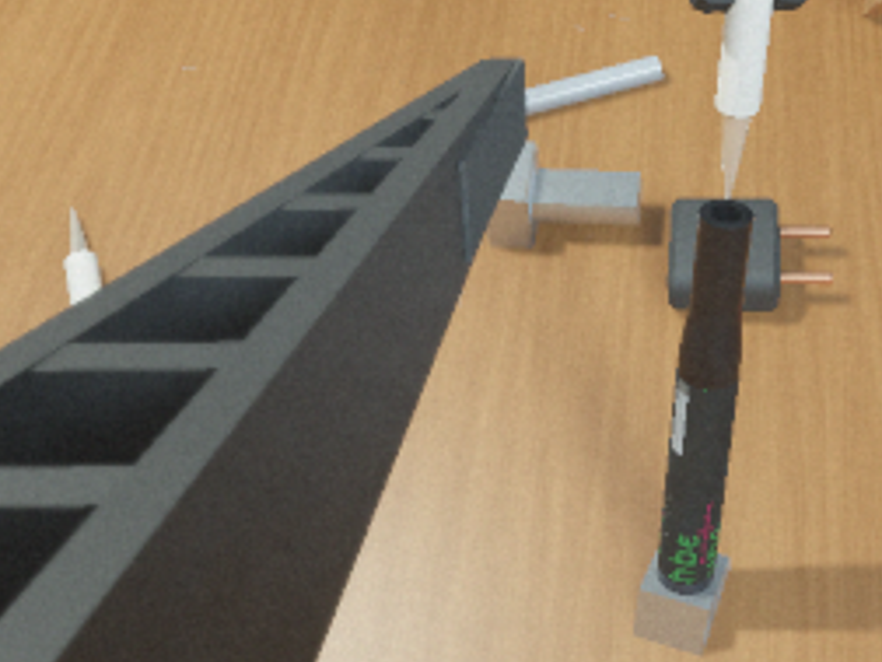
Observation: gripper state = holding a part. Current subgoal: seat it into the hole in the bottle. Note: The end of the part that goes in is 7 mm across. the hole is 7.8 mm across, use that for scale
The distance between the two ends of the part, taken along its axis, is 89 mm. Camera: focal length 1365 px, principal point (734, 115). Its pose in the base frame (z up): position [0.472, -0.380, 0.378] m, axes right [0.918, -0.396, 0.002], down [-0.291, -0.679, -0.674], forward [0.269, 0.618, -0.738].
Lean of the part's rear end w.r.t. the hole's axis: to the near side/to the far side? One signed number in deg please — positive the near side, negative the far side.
0
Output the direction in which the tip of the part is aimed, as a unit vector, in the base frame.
[-0.21, -0.25, -0.94]
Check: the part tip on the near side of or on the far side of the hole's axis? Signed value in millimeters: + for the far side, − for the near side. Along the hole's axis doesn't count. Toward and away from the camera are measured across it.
+0.7
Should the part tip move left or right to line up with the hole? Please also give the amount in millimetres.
right, 0.2 mm
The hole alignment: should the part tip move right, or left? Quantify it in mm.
right, 0.2 mm
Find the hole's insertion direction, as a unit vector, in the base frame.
[-0.21, -0.25, -0.94]
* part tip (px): (727, 197)
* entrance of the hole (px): (726, 213)
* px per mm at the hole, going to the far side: 2.3
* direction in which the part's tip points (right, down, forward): [-0.10, 0.87, 0.48]
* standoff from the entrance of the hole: 4.2 mm
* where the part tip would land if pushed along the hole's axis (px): (725, 212)
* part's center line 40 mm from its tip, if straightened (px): (744, 45)
